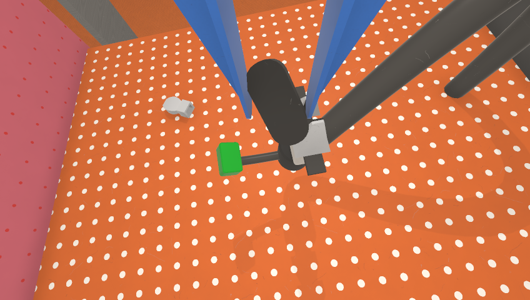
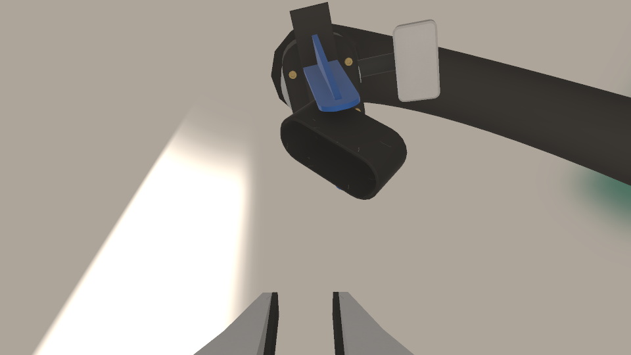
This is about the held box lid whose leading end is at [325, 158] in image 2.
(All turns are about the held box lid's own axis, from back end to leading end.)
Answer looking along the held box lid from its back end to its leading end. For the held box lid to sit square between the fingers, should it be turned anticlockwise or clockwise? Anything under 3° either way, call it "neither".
clockwise
